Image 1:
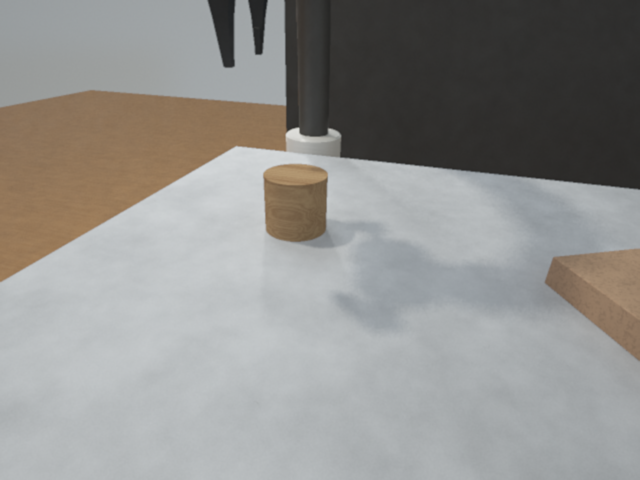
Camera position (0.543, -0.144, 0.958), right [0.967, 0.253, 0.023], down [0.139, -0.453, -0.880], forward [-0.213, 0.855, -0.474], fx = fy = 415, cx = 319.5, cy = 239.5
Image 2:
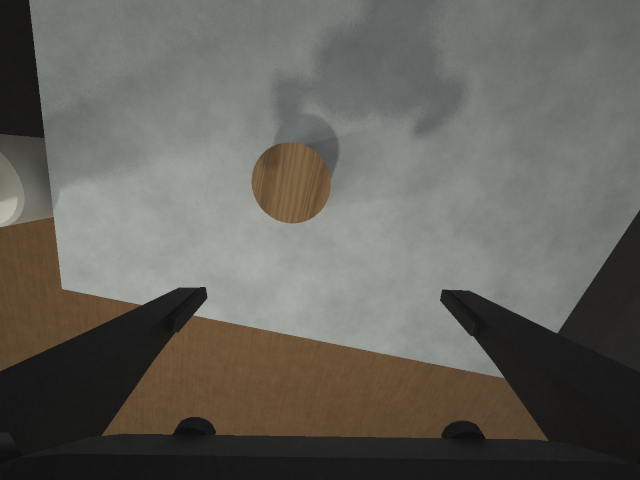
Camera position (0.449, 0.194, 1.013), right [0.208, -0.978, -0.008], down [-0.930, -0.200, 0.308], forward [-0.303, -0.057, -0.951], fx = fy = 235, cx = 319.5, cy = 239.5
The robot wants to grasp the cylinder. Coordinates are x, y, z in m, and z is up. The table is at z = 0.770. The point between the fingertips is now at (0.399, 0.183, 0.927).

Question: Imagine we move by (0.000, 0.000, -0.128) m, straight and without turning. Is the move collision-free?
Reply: Yes.
